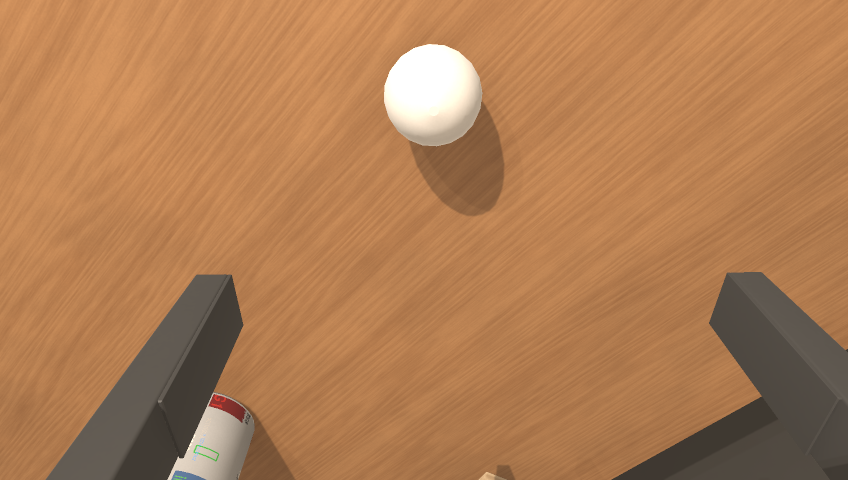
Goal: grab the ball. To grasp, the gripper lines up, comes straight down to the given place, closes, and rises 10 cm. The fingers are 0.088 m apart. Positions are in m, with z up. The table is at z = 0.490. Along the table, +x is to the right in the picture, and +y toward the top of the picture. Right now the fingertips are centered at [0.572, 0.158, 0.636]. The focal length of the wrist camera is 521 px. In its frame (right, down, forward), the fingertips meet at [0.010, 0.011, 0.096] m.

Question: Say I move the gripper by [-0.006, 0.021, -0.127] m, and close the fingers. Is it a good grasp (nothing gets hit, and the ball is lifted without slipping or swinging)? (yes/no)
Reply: no

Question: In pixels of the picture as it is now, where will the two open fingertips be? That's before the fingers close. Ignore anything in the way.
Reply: [315, 46] and [551, 45]

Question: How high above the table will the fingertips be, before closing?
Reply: 0.019 m
